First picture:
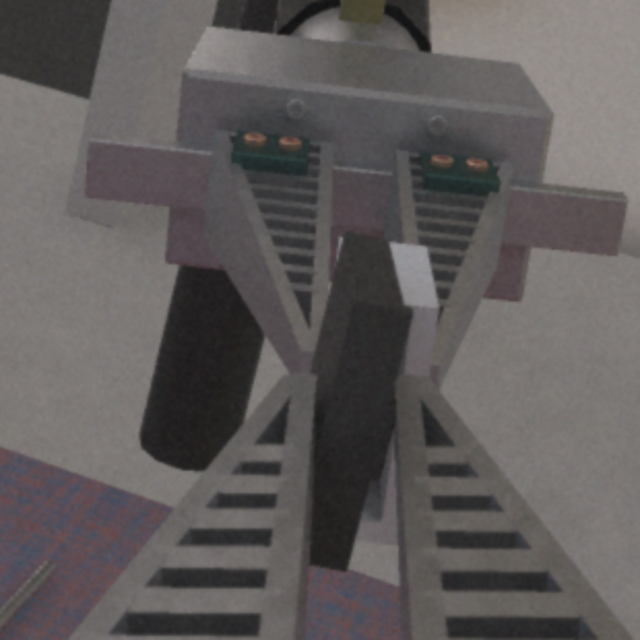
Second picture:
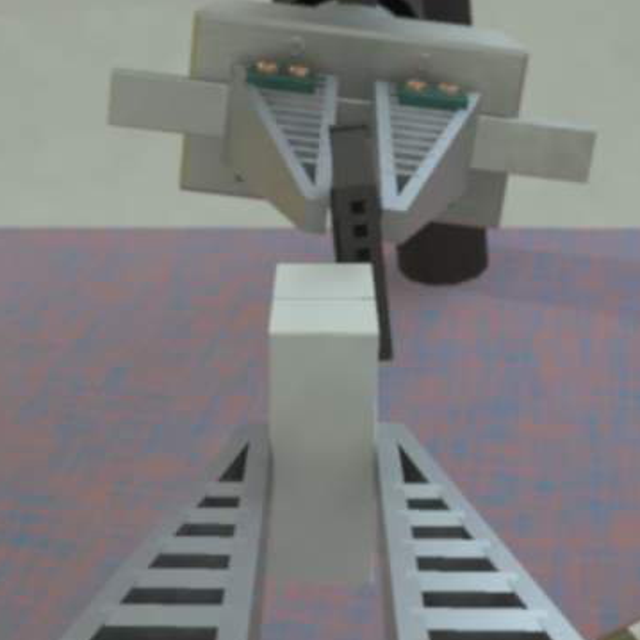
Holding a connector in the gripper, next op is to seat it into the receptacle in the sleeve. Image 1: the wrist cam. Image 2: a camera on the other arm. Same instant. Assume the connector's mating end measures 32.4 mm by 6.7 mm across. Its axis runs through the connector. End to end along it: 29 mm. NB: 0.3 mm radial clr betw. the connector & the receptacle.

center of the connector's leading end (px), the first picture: (341, 339)
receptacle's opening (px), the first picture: (372, 425)
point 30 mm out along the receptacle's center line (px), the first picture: (380, 553)
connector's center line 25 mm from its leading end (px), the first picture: (348, 422)
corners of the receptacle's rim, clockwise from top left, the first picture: (362, 323), (410, 328), (381, 522), (335, 518)
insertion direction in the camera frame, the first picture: [-0.02, -0.23, 0.97]
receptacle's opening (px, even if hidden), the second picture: (323, 378)
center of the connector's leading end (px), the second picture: (365, 277)
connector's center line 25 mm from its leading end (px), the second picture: (357, 215)
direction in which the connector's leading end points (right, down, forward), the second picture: [0.00, 0.35, -0.94]
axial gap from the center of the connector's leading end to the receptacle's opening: 5 mm
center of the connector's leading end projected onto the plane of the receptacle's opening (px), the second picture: (366, 289)
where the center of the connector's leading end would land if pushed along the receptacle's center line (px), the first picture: (341, 325)
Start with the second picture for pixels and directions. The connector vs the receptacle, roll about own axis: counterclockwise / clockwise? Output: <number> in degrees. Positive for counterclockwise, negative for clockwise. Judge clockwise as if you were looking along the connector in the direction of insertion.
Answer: -6
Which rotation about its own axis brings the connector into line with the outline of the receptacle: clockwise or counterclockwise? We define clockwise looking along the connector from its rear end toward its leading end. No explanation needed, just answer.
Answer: counterclockwise
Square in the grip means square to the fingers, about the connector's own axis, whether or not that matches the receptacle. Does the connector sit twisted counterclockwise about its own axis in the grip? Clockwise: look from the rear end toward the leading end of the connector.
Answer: no
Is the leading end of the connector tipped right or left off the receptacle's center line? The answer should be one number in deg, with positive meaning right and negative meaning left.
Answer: 1
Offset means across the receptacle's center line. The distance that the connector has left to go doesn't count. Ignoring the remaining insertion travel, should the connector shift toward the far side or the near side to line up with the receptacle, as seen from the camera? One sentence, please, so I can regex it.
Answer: It should shift toward the far side.
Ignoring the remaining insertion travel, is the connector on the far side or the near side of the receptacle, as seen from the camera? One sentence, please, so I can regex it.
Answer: It is on the near side.
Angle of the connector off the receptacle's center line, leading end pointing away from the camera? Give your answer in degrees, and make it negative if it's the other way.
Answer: 4
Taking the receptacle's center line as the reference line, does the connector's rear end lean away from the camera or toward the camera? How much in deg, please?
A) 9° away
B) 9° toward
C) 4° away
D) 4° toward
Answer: D
